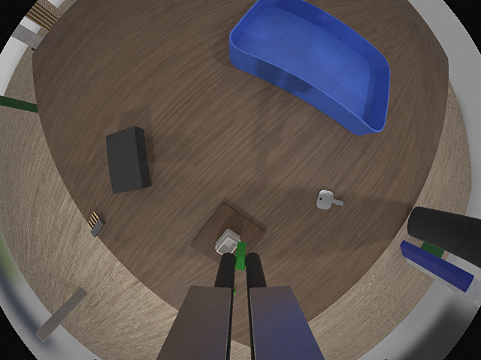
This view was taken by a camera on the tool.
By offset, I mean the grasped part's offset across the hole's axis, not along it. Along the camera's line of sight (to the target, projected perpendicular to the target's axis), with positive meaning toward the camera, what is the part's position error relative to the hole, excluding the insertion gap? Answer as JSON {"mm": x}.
{"mm": 15}

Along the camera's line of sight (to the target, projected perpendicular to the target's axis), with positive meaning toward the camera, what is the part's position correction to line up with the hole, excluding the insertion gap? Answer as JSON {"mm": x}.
{"mm": -15}

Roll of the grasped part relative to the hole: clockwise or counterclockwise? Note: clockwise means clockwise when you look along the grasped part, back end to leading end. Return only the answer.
counterclockwise

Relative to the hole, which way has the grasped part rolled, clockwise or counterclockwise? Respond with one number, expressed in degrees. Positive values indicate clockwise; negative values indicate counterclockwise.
-37.2

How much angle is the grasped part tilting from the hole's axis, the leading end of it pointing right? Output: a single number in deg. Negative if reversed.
+6.9

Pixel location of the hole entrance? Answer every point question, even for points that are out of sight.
(227, 248)

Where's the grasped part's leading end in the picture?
(241, 248)

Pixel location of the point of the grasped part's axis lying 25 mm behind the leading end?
(240, 261)

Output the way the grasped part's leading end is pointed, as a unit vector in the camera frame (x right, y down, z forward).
[0.06, -0.10, 0.99]

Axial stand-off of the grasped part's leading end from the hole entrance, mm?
Unclear from this far: roughly 24 to 46 mm. A closer look would help.

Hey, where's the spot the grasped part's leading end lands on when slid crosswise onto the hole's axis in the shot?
(227, 261)

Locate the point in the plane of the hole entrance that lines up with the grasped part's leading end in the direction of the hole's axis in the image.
(240, 236)

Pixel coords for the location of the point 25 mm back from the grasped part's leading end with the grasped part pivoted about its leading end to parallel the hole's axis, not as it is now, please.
(243, 261)
